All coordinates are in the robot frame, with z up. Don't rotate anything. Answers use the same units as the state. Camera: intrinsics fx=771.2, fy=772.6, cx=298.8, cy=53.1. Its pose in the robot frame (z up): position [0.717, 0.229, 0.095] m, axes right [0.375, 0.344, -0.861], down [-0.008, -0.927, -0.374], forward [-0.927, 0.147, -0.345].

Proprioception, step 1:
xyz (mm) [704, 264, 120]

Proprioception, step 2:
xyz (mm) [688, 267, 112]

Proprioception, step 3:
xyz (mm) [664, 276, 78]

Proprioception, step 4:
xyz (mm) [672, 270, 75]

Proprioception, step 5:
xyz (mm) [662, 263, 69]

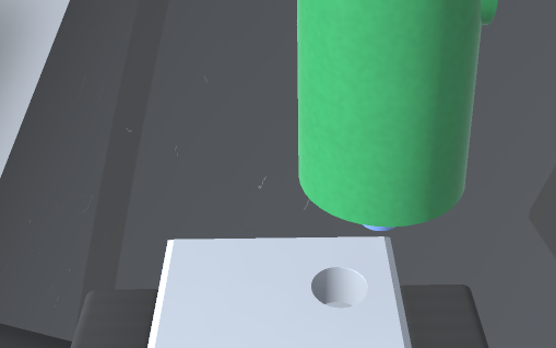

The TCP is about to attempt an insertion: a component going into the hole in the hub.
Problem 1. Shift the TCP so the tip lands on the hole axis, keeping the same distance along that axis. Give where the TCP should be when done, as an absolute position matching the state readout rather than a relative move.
[659, 263, 72]
